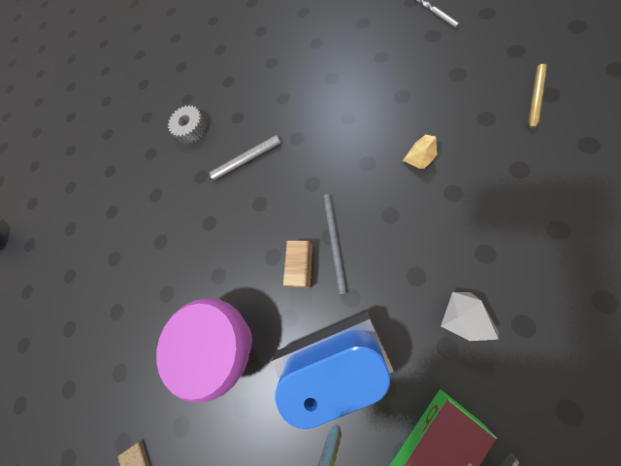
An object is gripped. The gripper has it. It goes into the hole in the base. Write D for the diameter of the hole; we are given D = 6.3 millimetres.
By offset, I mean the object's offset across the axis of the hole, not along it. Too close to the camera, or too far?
Too far.
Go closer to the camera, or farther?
Closer.
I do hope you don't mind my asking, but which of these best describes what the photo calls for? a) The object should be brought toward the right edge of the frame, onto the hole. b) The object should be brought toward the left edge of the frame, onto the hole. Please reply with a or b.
b
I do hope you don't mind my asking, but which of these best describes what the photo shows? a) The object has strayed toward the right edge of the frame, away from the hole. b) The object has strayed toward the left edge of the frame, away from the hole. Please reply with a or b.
a
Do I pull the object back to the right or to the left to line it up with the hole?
left
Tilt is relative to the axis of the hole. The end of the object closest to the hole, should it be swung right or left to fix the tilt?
It should be swung left.
